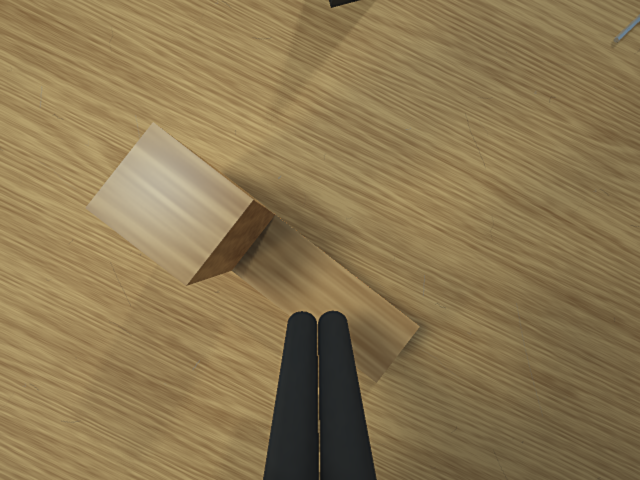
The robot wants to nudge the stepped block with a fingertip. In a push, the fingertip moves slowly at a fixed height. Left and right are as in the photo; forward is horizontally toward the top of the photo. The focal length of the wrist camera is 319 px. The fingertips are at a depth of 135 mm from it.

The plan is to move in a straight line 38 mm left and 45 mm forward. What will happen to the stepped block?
It slides along with almost no turn.

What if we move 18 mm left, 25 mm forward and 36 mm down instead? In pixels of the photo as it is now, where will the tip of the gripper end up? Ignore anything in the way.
[283, 265]

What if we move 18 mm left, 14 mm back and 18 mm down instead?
[279, 350]
